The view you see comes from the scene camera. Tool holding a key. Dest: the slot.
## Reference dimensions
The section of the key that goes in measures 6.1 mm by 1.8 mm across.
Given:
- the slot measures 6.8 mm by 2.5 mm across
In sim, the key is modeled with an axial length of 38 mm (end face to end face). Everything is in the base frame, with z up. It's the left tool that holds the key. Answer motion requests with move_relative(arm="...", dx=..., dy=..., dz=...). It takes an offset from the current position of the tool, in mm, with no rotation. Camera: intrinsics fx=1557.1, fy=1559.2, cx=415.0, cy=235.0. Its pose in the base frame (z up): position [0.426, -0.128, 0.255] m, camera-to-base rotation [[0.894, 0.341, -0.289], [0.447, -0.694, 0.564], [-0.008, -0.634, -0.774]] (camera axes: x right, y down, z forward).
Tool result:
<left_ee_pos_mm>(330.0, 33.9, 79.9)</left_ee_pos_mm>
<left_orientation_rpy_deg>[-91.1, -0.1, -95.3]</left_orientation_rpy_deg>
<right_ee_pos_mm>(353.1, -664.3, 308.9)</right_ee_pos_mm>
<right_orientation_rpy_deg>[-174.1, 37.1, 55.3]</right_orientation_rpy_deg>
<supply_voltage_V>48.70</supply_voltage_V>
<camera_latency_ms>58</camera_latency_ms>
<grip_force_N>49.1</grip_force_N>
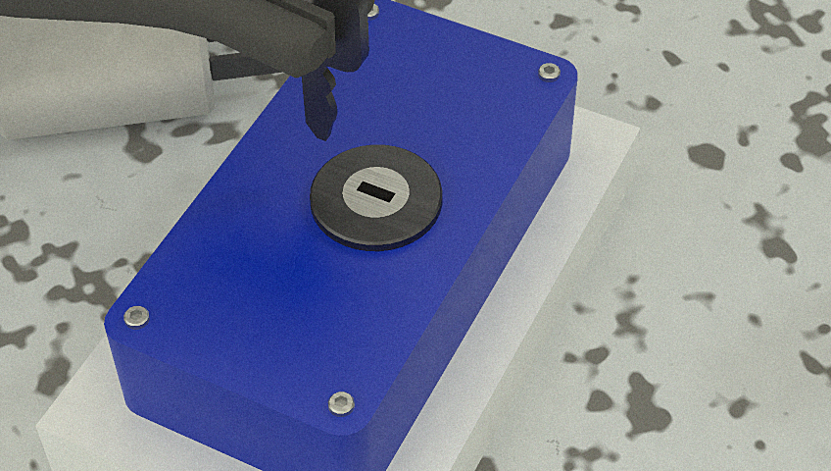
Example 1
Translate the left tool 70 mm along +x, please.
move_relative(arm="left", dx=70.0, dy=0.0, dz=0.0)
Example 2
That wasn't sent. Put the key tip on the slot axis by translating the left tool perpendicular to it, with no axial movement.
move_relative(arm="left", dx=10.8, dy=-1.0, dz=0.0)
